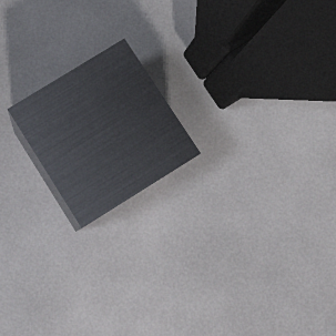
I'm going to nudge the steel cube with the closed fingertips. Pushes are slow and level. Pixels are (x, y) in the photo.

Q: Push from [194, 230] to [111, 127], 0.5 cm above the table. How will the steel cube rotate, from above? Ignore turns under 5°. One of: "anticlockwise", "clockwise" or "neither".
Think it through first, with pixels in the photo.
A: In the photo, it goes mostly up.
The center of mass is at [98, 142]. Projected to the push's height, it's at [94, 149].
The push's line passes right of the center of mass.
Pushing up, right of the center of mass, turns it counterclockwise.
Answer: anticlockwise
